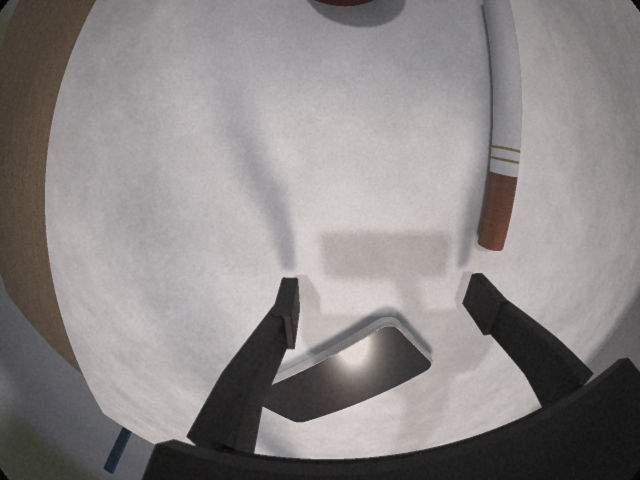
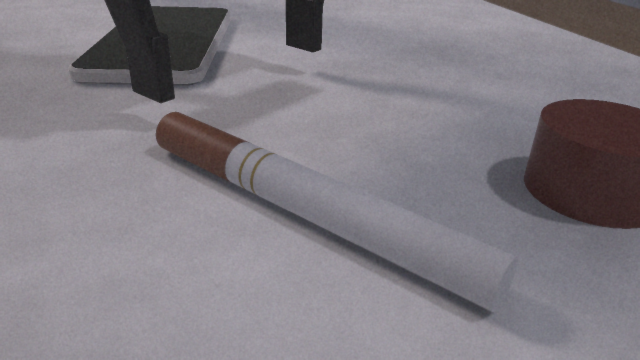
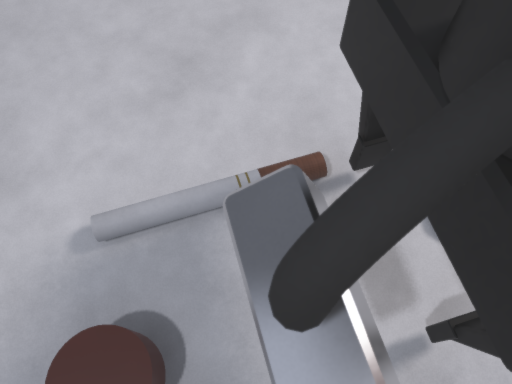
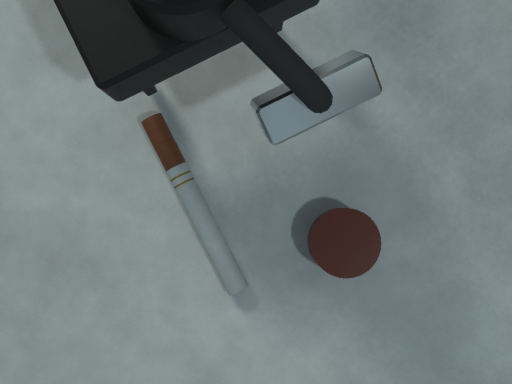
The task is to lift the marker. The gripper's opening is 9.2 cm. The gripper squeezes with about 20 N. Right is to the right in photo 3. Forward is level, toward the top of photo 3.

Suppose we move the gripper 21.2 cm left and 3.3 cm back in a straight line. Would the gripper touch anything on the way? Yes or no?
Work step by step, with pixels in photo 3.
Path of the gripper's tip: (403, 237) to (5, 300)
Height above the table: 1.4 cm to 1.4 cm
After 1.5 cm, a finger hits the marker at (325, 164).
Answer: Yes
